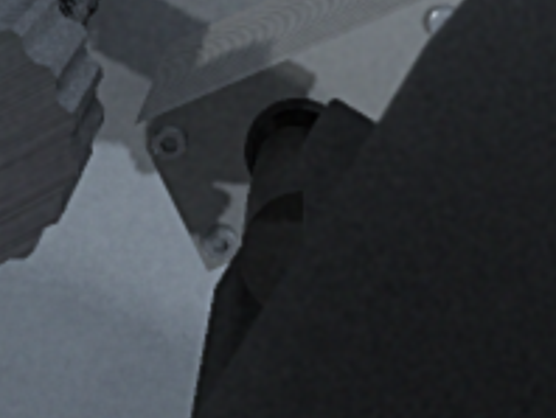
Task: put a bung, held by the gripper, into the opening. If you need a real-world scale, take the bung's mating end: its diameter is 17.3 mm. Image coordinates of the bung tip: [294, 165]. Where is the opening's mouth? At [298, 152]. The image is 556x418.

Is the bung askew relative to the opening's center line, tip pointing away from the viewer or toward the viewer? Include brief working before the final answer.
If it were straight, the bung would be seen about 33° from end-on
It's seen about 23° from end-on
Its back end leans 33 - 23 = 10° toward the viewer, so its tip points away from the viewer
So: Away
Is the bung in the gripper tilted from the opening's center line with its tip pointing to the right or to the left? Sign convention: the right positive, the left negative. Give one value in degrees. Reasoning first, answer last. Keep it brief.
Tip at [294, 165]
20 mm back along its center line: [298, 217]
If it were straight, that would be at [292, 239]
The difference has a component of 5.9 px to the right
At about 6.1 px/mm, that's 5.9 / 6.1 = 1.0 mm
Its back end leans asin(1.0 / 20) = 3° that way, so its tip points to the left
So: -3
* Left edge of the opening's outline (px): [251, 151]
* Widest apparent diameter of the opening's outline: 92 px
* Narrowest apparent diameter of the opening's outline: 86 px
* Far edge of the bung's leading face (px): [293, 204]
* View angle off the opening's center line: 32°
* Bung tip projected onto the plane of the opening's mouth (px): [294, 152]
